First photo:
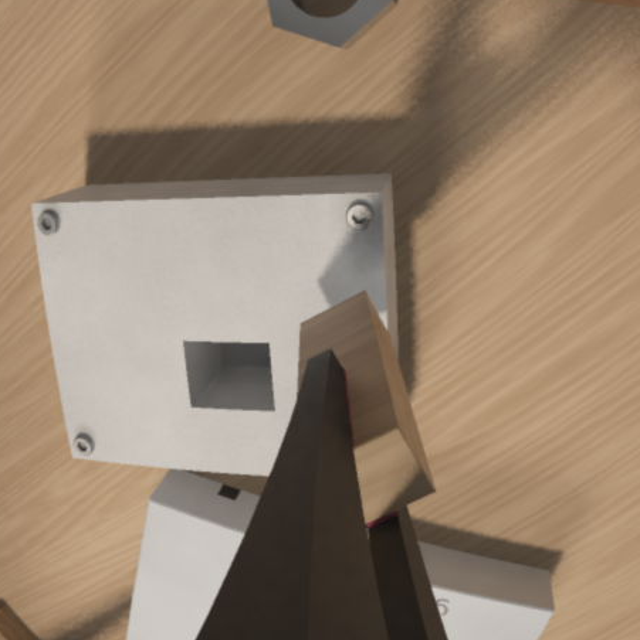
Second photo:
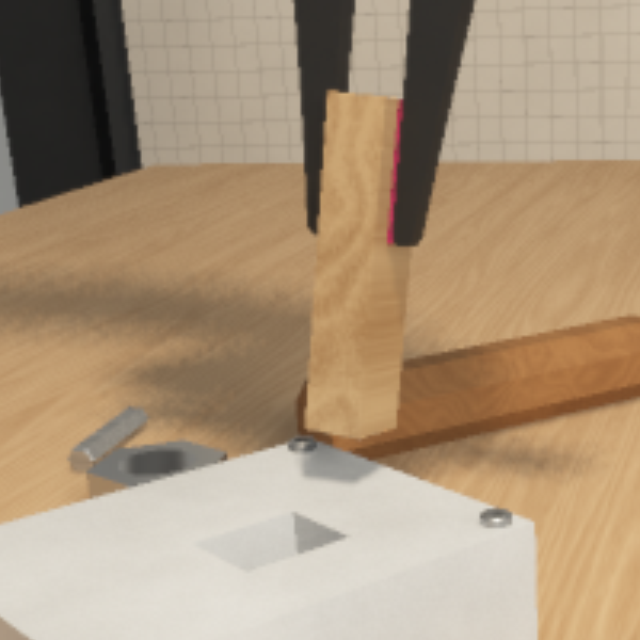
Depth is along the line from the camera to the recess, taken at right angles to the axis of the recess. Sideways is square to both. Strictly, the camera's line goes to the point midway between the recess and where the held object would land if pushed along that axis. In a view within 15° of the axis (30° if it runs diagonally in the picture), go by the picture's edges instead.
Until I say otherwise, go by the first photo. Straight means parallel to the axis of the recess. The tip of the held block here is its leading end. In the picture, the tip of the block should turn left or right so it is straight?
right
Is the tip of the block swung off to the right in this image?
No.
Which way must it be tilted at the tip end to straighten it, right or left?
right
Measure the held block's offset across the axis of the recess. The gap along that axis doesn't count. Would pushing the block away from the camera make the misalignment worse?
No
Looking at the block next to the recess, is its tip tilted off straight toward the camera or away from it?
Its tip is tilted off away from the camera.
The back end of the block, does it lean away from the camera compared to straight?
No
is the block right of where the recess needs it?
yes
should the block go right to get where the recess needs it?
no
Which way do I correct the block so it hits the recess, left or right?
left
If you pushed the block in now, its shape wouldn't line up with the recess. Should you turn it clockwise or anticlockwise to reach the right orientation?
Turn it clockwise.
